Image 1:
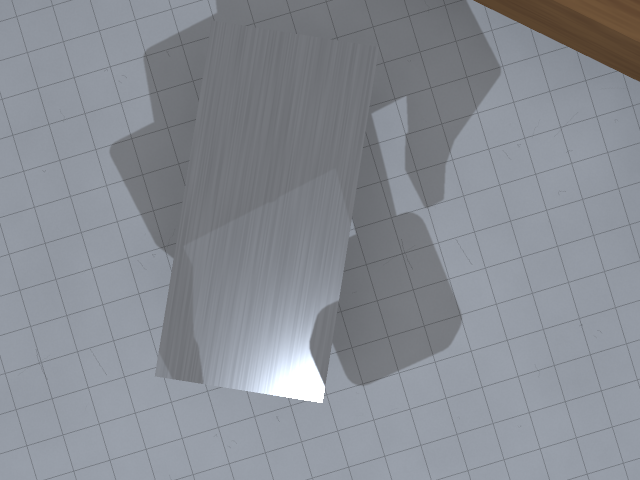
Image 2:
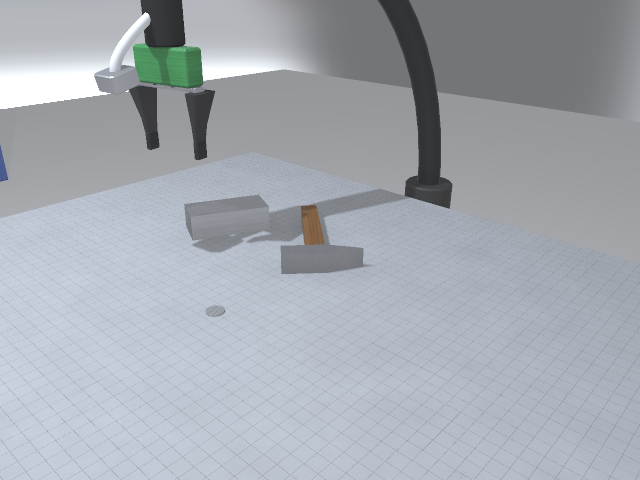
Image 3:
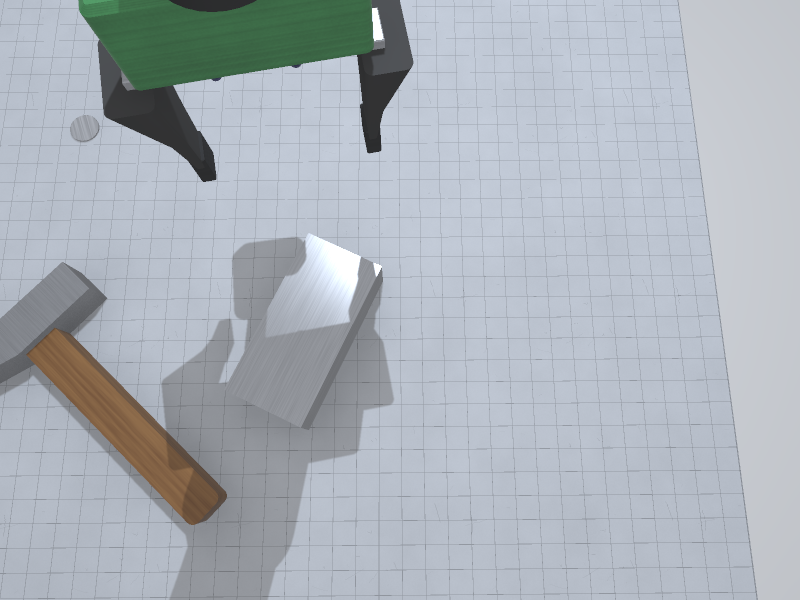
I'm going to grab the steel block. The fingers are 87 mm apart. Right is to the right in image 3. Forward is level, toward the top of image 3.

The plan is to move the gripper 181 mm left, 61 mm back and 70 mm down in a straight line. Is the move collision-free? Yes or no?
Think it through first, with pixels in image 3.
Path of the gripper's tip: (290, 152) to (29, 286)
Height above the table: 143 mm to 74 mm
Nothing is in the way.
Answer: Yes
